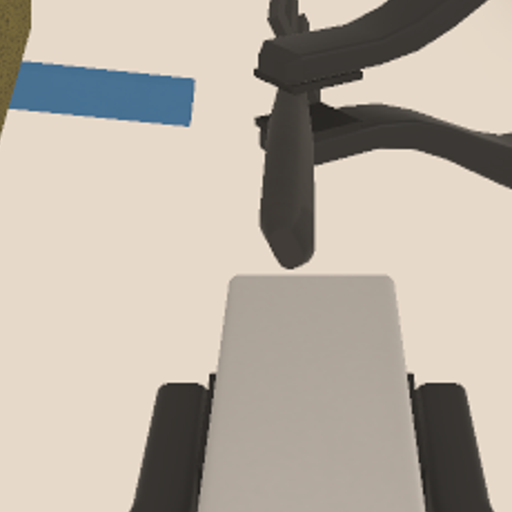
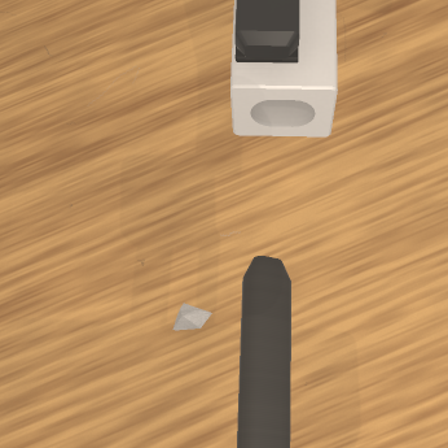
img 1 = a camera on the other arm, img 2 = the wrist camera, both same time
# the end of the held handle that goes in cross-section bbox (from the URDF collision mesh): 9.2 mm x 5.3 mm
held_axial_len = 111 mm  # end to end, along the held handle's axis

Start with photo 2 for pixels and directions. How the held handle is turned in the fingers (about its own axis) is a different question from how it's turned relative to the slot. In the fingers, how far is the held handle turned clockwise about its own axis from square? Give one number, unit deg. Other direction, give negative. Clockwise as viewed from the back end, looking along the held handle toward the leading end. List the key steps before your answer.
Across its leading end, its midline runs from (254, 257) to (281, 263)
Square in the fingers, that would run from (252, 260) to (282, 260)
So it's rolled about 25° clockwise
Answer: 25
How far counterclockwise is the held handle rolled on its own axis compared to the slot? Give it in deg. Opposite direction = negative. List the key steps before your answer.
Across its leading end, its midline runs from (254, 257) to (281, 263)
Matched to the slot, that would run from (252, 260) to (282, 260)
So it's rolled about 25° clockwise
Answer: -25
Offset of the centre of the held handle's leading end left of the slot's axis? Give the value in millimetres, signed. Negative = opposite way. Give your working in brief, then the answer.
Leading end at (267, 260), slot at (282, 113)
Gap along the axis ≈ 29.3 mm
Pushed straight in, it lands at (270, 123)
Its miss has a component of 12.0 px left
Scale that way ≈ 5.17 px/mm
Offset = 12.0 / 5.17 = 2.3 mm
Answer: 2.3
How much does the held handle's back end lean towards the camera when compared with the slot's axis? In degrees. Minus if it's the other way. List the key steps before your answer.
If it were straight, the held handle would be seen about 66° from end-on
It's seen about 66° from end-on
Its back end leans 66 - 66 = 0°
Answer: 0
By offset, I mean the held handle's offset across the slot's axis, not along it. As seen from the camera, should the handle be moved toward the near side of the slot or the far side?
near
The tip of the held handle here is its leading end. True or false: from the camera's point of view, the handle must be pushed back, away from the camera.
False
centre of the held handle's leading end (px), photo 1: (286, 249)
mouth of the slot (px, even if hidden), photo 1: (311, 364)
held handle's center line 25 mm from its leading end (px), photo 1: (289, 168)
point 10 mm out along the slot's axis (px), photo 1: (311, 312)
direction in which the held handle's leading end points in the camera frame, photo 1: [0.00, 0.26, -0.97]
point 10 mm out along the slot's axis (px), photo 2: (282, 159)
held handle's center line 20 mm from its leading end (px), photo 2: (265, 367)
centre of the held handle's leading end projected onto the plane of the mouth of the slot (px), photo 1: (280, 385)
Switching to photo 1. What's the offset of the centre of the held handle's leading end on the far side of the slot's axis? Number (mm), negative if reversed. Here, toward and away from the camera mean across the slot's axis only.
2.4
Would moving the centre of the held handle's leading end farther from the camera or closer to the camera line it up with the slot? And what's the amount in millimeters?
2.4 mm closer
